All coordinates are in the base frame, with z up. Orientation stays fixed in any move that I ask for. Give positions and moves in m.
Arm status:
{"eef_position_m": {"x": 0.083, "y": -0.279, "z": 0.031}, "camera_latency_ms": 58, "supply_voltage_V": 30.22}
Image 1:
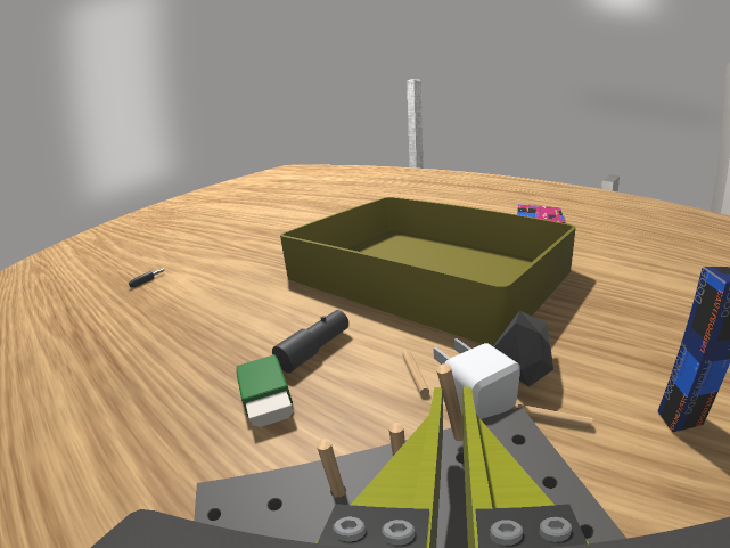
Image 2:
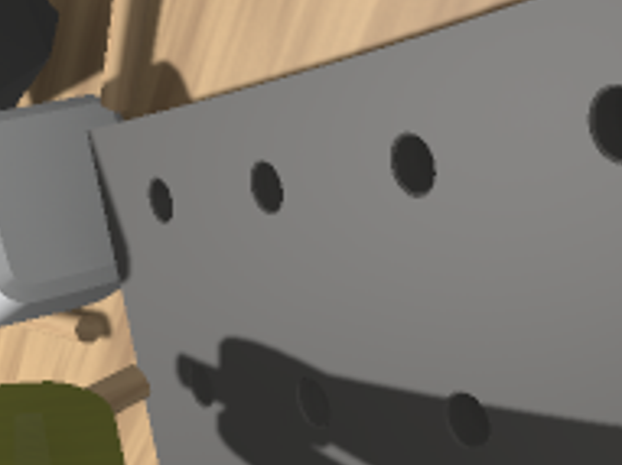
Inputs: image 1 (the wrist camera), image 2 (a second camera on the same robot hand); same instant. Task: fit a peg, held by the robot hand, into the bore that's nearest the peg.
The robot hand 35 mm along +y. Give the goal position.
{"x": 0.083, "y": -0.244, "z": 0.031}
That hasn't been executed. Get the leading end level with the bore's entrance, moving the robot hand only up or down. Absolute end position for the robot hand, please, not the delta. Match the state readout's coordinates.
{"x": 0.083, "y": -0.279, "z": 0.026}
